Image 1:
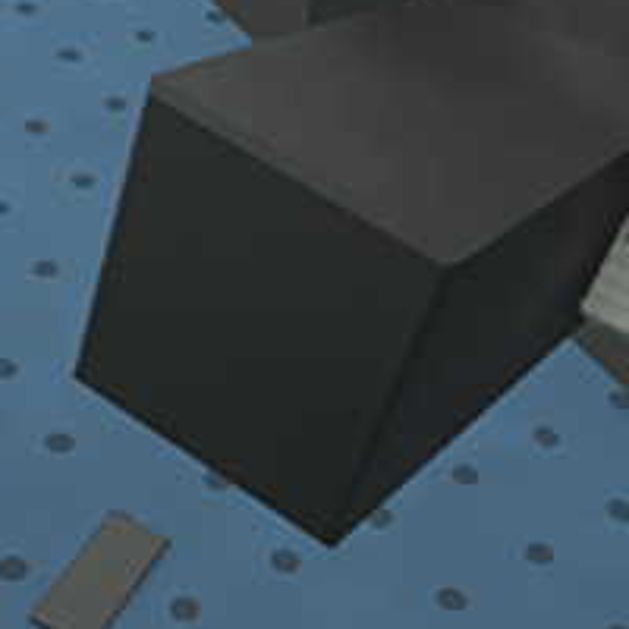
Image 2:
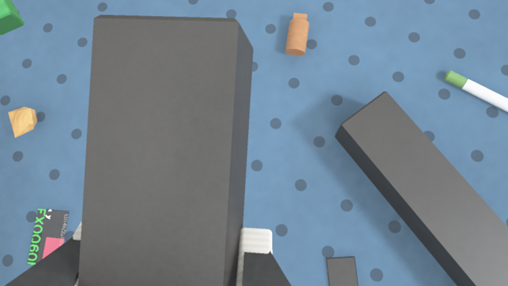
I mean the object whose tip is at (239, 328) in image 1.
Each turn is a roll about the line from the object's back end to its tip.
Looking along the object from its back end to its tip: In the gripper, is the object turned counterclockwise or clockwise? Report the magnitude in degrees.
counterclockwise, 6°
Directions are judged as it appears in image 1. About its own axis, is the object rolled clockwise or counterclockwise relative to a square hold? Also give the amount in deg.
clockwise, 6°
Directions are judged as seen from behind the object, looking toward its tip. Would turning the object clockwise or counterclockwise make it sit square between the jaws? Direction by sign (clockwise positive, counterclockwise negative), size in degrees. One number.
+6
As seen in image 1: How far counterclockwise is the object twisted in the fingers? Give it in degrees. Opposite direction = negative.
-6
